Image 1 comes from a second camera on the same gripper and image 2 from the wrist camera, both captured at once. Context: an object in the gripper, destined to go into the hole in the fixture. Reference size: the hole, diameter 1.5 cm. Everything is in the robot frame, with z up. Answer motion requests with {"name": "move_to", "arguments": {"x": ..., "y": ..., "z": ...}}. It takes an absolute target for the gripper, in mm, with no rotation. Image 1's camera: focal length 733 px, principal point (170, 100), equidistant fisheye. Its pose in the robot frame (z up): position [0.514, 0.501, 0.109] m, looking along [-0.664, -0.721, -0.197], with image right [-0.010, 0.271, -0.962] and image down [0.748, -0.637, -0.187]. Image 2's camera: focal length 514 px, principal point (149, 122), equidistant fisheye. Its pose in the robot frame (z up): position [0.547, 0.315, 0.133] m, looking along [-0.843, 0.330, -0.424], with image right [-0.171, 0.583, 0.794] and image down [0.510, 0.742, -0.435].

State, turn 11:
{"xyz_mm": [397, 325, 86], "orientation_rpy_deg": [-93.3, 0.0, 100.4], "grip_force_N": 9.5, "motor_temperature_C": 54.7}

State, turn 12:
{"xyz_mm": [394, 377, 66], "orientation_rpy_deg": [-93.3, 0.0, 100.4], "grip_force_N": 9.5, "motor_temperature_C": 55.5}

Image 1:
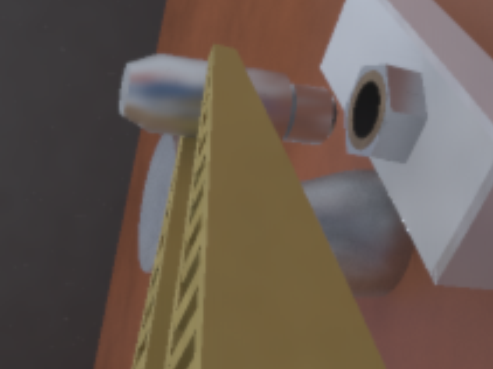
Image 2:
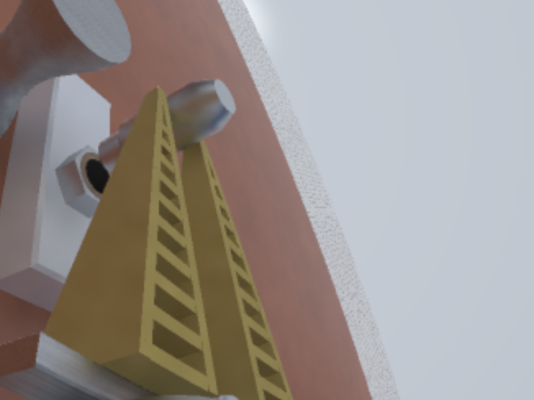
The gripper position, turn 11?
[397, 325, 86]
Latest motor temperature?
55.5 C
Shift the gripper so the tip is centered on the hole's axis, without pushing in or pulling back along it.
{"name": "move_to", "arguments": {"x": 393, "y": 382, "z": 66}}
